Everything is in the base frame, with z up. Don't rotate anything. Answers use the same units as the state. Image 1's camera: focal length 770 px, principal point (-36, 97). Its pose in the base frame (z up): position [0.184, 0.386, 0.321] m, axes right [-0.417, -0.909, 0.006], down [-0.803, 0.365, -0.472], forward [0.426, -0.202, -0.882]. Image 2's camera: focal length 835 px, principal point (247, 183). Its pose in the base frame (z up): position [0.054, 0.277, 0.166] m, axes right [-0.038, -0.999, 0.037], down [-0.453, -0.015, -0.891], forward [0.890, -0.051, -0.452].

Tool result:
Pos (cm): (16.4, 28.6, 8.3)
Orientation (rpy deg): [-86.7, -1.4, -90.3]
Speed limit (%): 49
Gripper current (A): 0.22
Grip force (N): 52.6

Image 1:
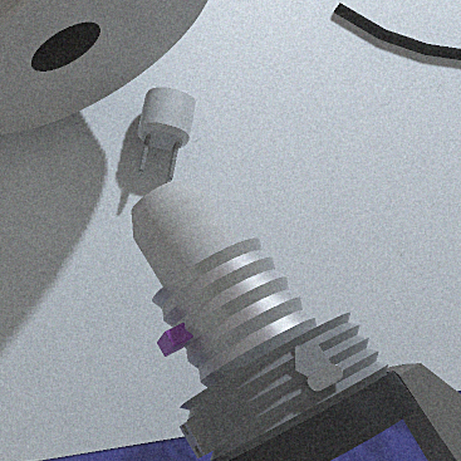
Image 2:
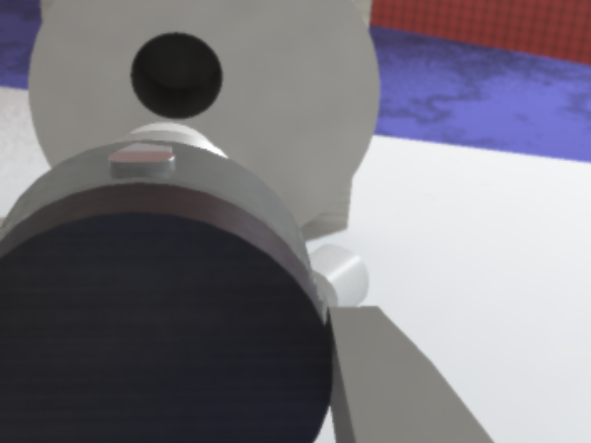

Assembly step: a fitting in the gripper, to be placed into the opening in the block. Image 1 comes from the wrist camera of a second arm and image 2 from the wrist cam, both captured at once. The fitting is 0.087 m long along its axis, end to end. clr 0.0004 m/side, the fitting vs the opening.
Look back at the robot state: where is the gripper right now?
(16.4, 28.6, 8.3)

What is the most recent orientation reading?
[-86.7, -1.4, -90.3]

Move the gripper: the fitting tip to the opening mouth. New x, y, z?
(22.9, 28.6, 8.3)
